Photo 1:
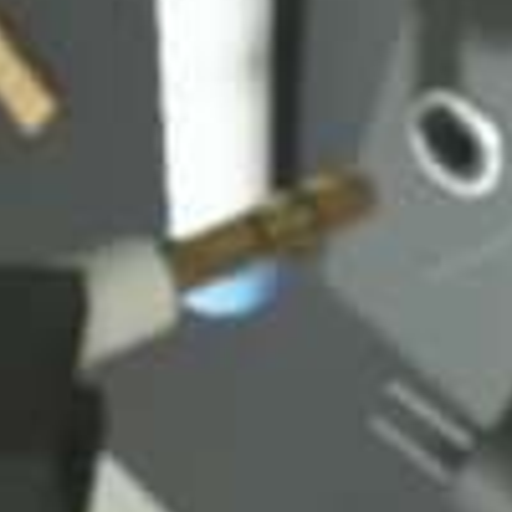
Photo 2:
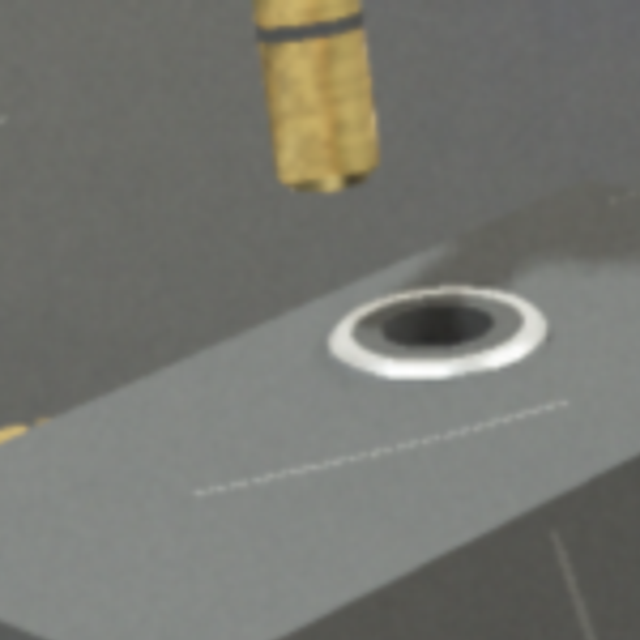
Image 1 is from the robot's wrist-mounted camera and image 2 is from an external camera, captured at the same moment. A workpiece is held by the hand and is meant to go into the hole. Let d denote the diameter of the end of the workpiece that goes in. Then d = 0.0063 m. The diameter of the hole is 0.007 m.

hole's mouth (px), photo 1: (452,145)
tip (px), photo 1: (365,188)
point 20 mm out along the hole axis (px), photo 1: (336,230)
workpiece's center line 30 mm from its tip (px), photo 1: (147,281)
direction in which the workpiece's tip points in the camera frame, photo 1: [0.75, -0.40, 0.52]
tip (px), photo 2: (330,185)
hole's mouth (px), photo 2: (437,327)
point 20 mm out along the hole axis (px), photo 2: (415,8)
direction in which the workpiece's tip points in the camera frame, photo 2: [0.14, 0.92, 0.36]
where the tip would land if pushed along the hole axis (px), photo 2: (342,337)
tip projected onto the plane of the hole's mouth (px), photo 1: (419,149)
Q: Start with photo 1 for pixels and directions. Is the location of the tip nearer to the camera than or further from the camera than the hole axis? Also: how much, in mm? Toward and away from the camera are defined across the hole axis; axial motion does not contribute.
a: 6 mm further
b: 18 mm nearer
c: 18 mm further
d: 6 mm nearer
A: a
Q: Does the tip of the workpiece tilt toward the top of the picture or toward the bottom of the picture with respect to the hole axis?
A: down
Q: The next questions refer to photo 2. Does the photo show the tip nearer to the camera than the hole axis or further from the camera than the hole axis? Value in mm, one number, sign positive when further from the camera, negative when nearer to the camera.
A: 0
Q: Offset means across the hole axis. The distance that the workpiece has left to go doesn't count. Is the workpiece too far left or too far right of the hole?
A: left
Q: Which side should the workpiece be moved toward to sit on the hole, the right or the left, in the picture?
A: right
